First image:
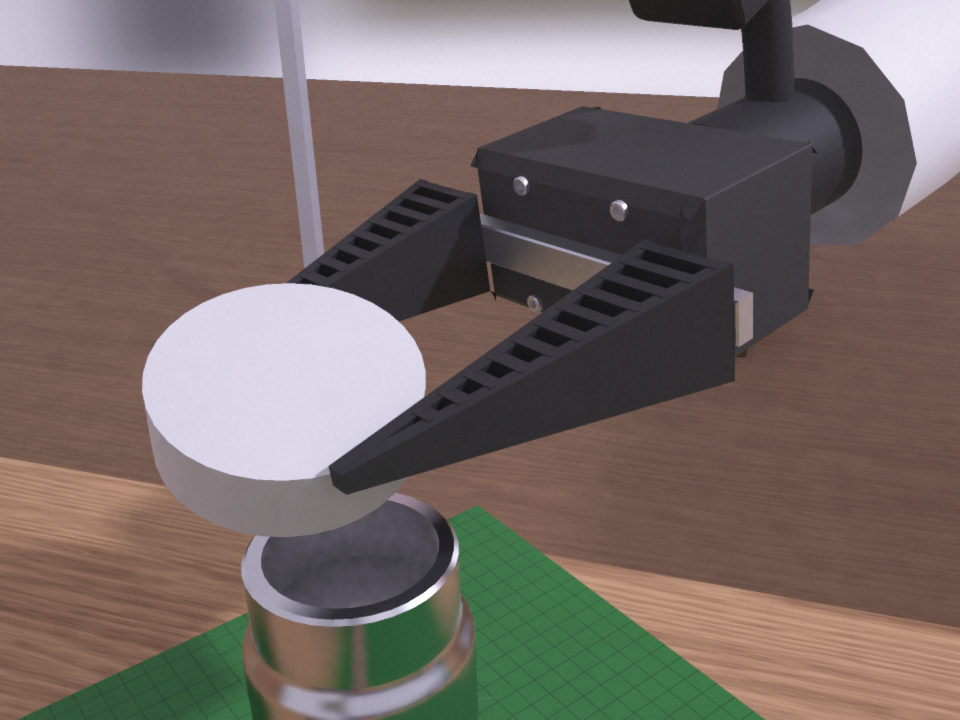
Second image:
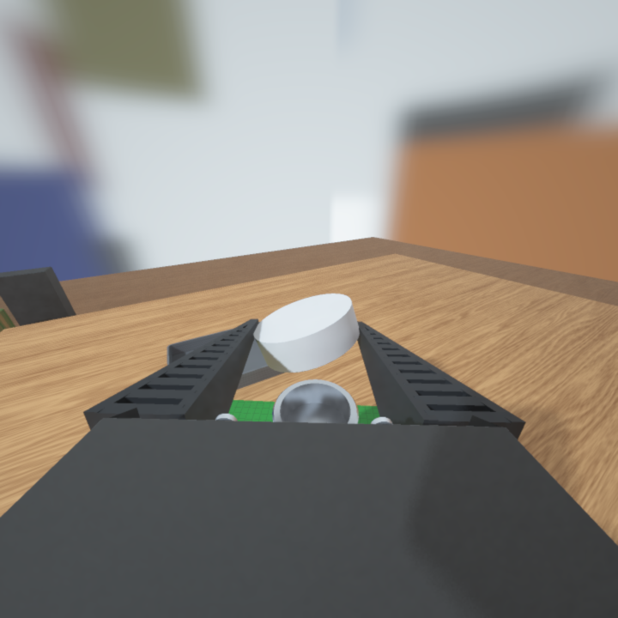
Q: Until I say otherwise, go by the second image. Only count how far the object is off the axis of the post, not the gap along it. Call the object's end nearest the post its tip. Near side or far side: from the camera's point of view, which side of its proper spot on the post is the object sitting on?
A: Far side
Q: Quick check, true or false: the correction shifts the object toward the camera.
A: True
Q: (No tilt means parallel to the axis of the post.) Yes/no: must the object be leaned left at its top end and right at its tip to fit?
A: no
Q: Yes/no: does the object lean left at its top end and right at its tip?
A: yes
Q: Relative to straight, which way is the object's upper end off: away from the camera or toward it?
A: Its upper end is off away from the camera.
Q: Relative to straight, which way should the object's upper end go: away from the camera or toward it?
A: Its upper end should go toward the camera.
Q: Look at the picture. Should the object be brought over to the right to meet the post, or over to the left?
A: right
